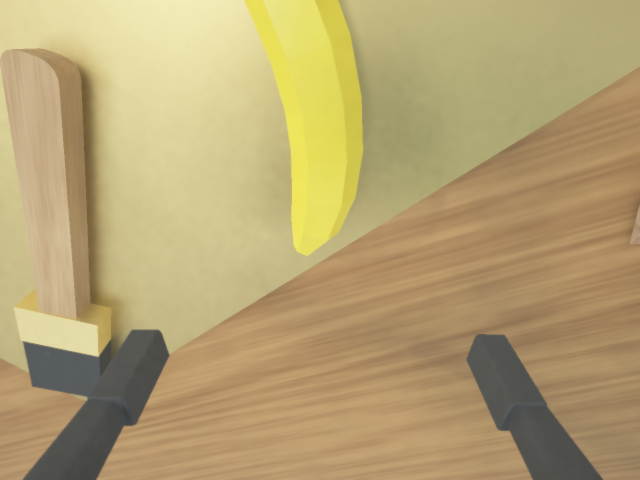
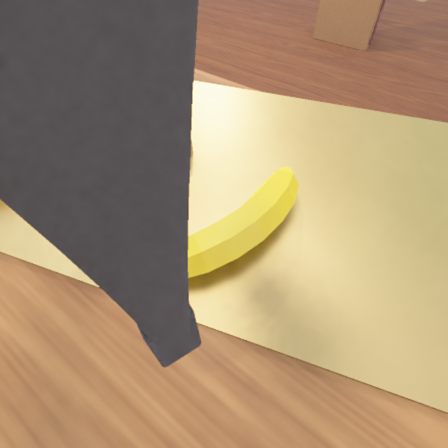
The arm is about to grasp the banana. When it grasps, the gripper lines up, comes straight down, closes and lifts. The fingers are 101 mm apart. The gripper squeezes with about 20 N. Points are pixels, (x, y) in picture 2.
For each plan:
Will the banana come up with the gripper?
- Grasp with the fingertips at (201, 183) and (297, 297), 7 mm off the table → Yes.
